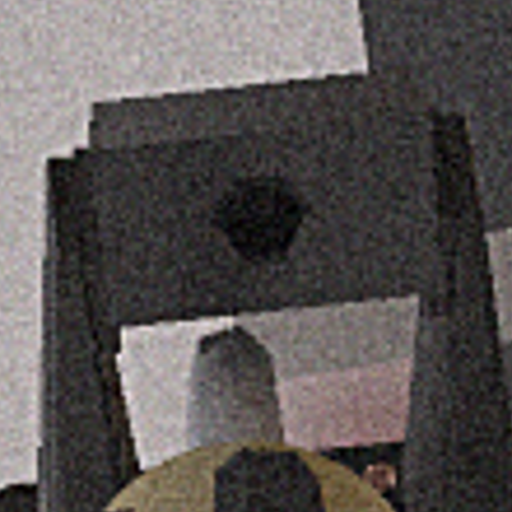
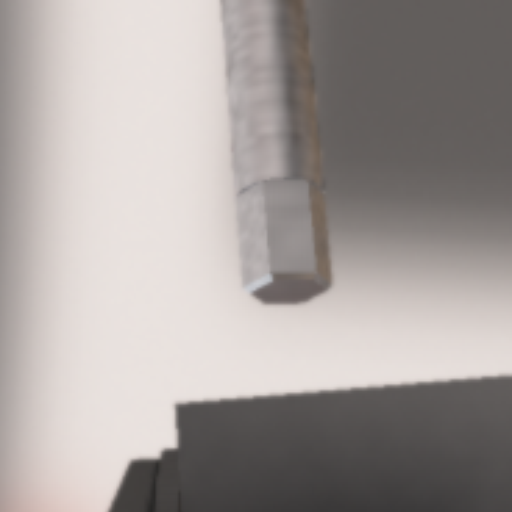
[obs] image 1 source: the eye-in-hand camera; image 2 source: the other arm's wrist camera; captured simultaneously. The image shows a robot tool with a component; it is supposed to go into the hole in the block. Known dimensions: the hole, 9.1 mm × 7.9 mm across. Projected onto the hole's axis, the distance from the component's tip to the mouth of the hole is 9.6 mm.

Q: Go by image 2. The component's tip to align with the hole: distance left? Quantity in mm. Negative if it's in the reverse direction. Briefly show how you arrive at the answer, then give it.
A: Tip at (288, 292), hole at (349, 398)
Gap along the axis ≈ 9.6 mm
Pushed straight in, it lands at (296, 391)
Its miss has a component of 52.3 px left
Scale that way ≈ 10.19 px/mm
Offset = 52.3 / 10.19 = 5.1 mm
=> -5.1
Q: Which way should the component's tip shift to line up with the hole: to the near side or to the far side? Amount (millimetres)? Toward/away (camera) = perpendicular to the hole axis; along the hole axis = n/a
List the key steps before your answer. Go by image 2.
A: Image 2: tip at (288, 292), hole at (349, 398)
Image 1: tip at (229, 365), hole at (262, 222)
Let g be the gap along the axis, d the offset away from image 2's camera, and s the offset to the right in image 2
s ≈ -5.1 mm
In image 2 it looks 10.6 mm out along the axis: 1.0 g - 0.1 d = 10.6
In image 1 it looks 13.5 mm out along the axis: 0.35 g - 0.94 d + 0.05 s = 13.5
Solving: g = 9.5 mm, d = -11.1 mm
=> far side, 11.1 mm
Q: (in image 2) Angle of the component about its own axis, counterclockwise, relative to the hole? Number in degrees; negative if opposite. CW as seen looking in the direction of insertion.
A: 12
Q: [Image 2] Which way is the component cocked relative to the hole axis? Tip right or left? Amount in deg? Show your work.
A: Tip at (288, 292)
20 mm back along its center line: (272, 106)
If it were straight, that would be at (272, 91)
The difference has a component of 2.0 px left
At about 10.14 px/mm, that's 2.0 / 10.14 = 0.2 mm
Its tail end leans asin(0.2 / 20) = 1° that way, so its tip points right
=> right, 1°
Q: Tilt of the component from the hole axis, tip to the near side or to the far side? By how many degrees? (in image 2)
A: near side, 10°
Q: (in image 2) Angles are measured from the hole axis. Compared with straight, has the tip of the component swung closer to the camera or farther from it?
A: closer
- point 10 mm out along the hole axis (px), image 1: (268, 257)
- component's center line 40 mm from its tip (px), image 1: (238, 474)
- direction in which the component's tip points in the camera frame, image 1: [0.00, -0.32, 0.95]
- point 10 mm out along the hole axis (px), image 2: (341, 302)
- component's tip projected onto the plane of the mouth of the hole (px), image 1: (225, 328)
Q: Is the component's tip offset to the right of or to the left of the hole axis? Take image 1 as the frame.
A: left
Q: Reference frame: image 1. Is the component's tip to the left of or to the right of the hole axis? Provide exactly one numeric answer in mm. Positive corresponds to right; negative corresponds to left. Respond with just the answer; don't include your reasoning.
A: -5.4
